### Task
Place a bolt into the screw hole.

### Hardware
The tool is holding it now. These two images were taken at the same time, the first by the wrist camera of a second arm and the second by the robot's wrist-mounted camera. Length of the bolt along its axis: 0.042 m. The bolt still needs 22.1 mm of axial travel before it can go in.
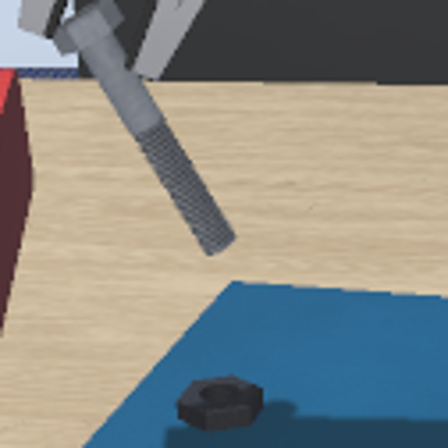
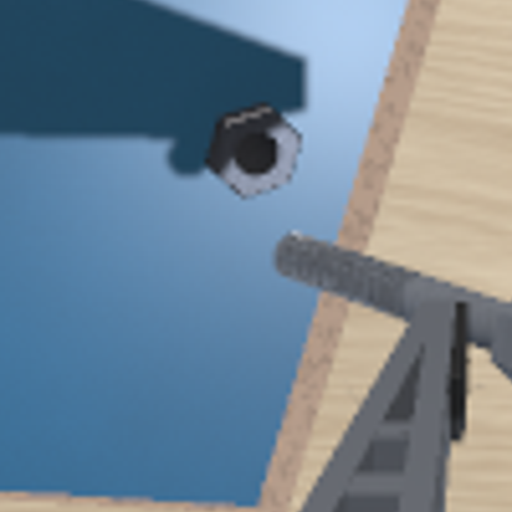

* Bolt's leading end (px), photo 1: x=221, y=245
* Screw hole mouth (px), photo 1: x=220, y=392
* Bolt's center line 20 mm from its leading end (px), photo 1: x=155, y=139
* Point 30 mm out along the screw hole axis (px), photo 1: x=210, y=210
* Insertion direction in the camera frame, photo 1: [0.04, 0.96, 0.28]
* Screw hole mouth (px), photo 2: x=257, y=154
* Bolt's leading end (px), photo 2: x=289, y=253
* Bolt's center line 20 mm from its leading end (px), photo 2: x=401, y=293
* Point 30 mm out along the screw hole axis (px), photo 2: x=313, y=228
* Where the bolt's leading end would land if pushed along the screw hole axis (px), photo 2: x=250, y=197
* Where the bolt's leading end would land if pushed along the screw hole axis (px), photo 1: x=228, y=375
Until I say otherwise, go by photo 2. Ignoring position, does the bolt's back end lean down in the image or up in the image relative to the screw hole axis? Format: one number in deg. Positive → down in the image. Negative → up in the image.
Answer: -1
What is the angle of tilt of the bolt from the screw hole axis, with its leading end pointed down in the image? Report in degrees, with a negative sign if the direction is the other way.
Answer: 1
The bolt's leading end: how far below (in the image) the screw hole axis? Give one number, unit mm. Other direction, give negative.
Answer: 6.3
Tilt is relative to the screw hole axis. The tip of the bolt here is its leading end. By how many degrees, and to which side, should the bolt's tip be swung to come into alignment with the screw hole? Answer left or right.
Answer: 27 degrees, right
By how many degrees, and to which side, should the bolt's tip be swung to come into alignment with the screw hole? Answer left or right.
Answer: 27 degrees, right
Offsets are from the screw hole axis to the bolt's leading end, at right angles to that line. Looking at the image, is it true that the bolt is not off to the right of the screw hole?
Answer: Yes
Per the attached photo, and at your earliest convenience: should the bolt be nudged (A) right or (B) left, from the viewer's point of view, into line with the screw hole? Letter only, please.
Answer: A
